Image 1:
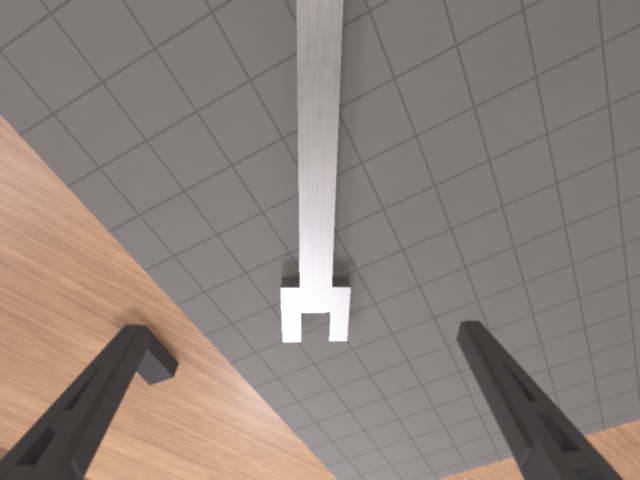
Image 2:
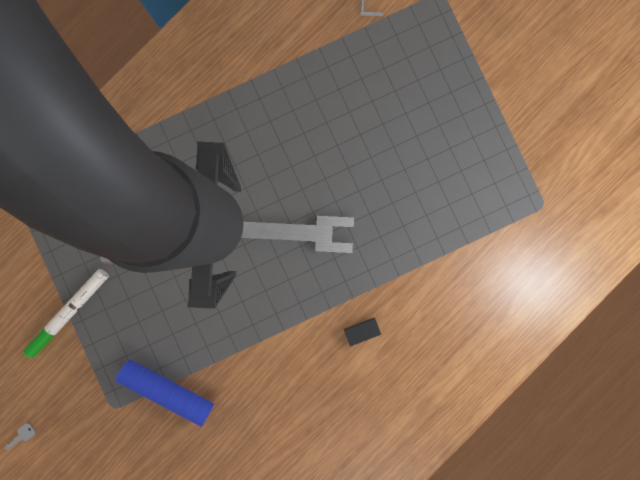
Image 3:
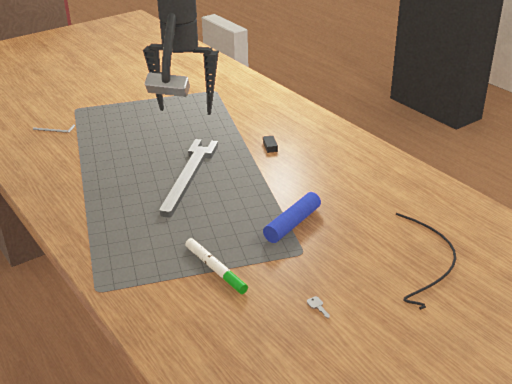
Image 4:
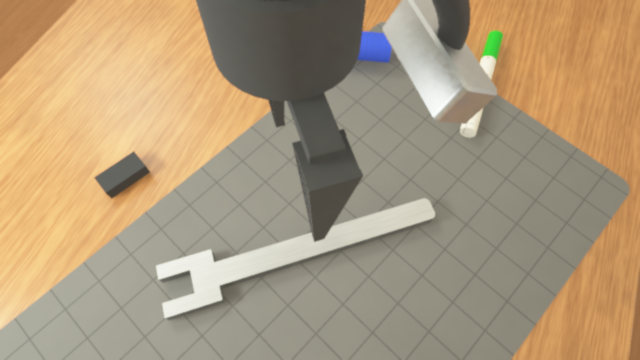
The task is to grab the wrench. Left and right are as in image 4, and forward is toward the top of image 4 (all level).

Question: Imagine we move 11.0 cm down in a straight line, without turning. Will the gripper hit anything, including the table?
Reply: No
